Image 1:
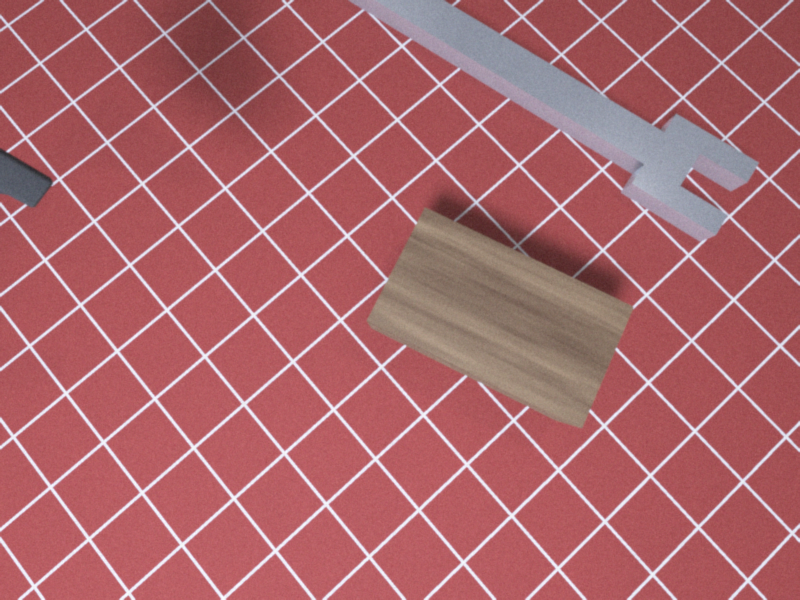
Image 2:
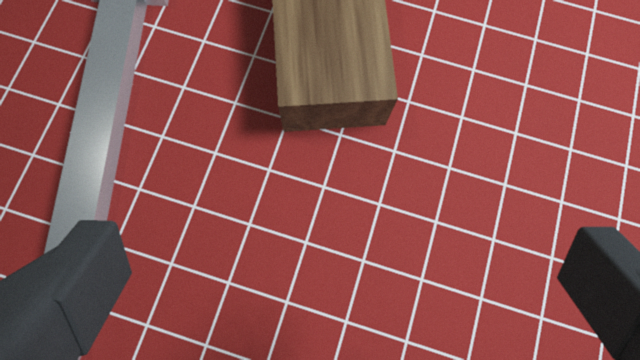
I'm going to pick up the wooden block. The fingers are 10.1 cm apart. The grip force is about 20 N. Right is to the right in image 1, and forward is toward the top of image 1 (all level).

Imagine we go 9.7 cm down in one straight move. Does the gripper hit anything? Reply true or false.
false
